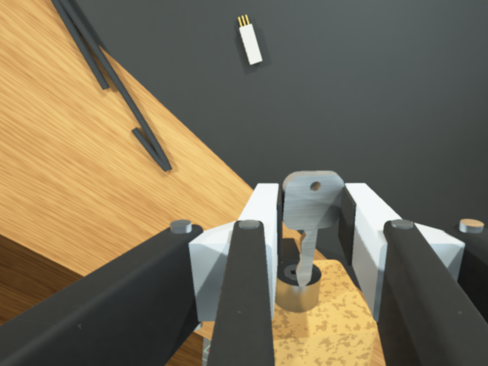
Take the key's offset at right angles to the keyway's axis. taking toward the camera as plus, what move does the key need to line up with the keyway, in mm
-10 mm
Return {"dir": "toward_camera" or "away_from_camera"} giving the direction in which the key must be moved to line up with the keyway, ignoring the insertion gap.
{"dir": "away_from_camera"}
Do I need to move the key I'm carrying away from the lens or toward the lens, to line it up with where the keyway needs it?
I need to move it away from the lens.
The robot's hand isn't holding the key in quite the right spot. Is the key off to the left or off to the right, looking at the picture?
It's off to the right.
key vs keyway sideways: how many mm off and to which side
2 mm, right
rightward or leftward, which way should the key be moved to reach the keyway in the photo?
leftward
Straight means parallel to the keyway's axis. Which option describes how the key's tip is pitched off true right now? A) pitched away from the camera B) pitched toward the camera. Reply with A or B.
A
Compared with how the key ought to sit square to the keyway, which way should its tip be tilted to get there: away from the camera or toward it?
Toward it
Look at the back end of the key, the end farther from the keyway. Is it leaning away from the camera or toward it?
Toward it
